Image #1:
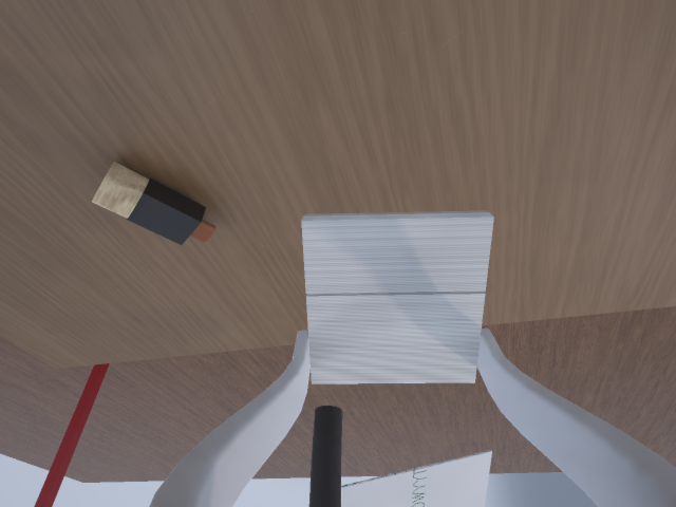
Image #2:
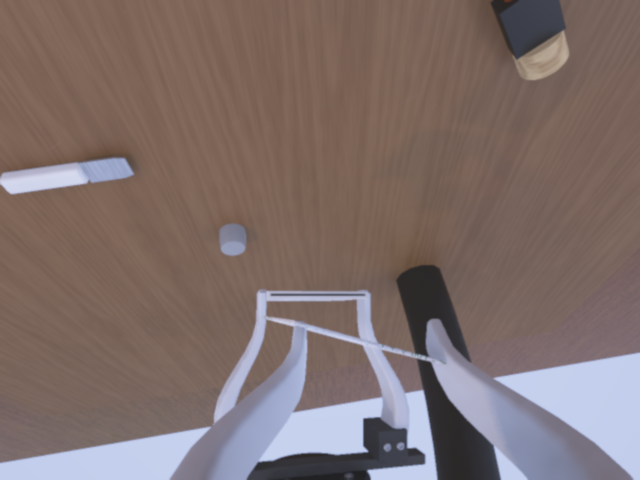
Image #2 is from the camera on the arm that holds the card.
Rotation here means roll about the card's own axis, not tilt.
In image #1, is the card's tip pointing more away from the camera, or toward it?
toward
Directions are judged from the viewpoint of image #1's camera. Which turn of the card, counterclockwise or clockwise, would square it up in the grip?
clockwise
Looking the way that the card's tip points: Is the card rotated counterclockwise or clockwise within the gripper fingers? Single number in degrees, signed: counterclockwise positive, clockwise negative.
-15.9
